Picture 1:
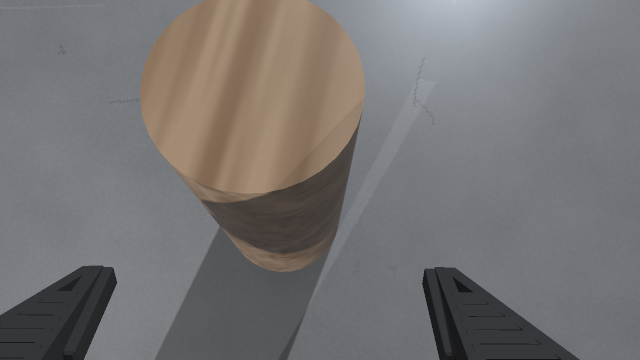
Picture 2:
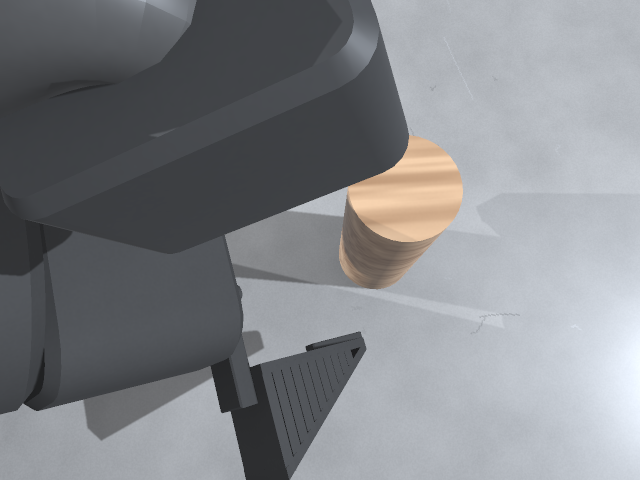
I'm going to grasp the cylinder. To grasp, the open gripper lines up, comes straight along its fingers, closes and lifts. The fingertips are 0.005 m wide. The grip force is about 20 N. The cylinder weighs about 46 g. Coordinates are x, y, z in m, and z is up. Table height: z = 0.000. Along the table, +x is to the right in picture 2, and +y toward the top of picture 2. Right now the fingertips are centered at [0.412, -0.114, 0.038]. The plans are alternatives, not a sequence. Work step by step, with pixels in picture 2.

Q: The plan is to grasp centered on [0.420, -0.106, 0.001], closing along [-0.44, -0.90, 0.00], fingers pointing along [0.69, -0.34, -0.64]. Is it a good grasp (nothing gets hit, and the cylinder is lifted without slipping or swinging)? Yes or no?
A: Open fingertips: [312, 313] and [376, 184]
Their height above the table: 0.001 m
Way in: a finger hits the table at [304, 323].
Answer: No

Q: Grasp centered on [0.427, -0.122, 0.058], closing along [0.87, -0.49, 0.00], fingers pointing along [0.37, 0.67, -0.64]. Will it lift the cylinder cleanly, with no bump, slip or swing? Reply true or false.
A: Open fingertips: [290, 207] and [468, 302]
Their height above the table: 0.058 m
Way in: clear.
The fingers overlap it by 0.005 m from their tips.
They only catch its edge, so the first finger pushes it aside.
Answer: false

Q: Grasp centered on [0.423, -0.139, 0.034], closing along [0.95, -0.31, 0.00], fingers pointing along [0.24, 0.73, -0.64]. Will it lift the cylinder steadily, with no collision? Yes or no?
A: Open fingertips: [276, 283] and [448, 340]
Their height above the table: 0.034 m
Way in: clear.
Between the pads: nothing. They close 0.018 m short of it.
Answer: No
